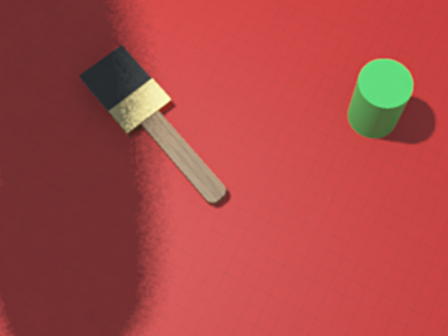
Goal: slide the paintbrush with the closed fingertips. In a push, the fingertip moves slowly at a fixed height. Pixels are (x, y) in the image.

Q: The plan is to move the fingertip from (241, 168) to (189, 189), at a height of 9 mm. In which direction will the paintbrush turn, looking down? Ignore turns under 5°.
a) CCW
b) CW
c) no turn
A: b
